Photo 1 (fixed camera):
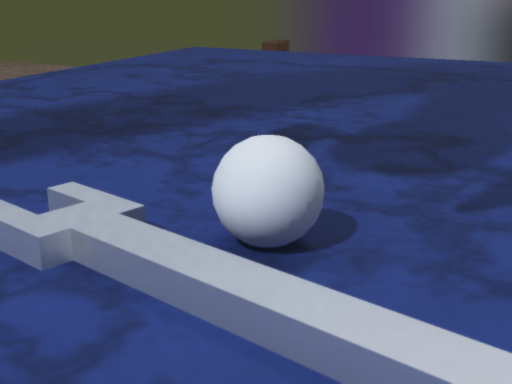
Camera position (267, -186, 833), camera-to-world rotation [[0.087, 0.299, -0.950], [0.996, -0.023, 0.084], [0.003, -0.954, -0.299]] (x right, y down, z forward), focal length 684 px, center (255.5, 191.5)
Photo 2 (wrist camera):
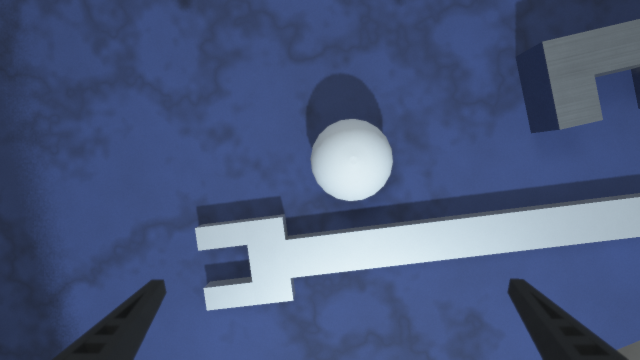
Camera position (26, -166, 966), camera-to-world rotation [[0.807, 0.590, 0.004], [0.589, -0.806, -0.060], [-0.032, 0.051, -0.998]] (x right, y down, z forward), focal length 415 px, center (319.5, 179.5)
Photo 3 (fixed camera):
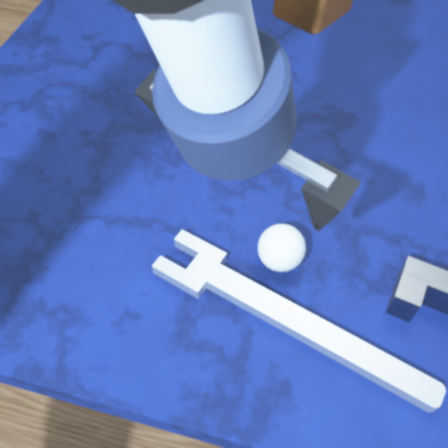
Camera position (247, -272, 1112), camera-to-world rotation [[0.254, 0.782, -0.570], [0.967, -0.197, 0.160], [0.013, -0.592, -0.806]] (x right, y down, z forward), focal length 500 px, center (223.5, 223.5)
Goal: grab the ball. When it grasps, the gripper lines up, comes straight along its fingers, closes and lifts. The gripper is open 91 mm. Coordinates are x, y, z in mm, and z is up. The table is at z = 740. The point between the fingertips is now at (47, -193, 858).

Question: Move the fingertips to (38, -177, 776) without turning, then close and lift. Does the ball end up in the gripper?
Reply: No.

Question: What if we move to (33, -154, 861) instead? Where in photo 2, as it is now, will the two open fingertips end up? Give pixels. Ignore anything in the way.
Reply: (204, 137) and (567, 133)

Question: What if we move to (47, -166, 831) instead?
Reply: (244, 196) and (525, 194)

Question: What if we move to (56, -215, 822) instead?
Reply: (190, 321) and (448, 322)

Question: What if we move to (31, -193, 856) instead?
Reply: (120, 249) and (457, 248)

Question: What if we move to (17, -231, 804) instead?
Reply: (105, 277) and (331, 277)

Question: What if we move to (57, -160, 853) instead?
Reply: (269, 209) and (607, 206)

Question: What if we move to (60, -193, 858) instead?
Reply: (206, 316) and (551, 316)
